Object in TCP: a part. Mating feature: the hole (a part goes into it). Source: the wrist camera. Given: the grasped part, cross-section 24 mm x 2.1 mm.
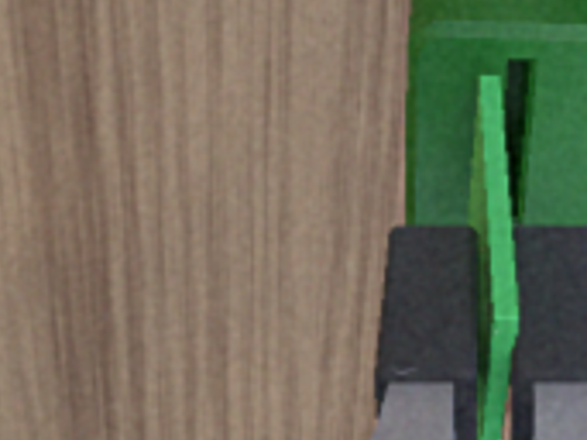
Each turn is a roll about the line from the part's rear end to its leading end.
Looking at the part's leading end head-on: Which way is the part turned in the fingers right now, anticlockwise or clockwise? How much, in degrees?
anticlockwise, 4°
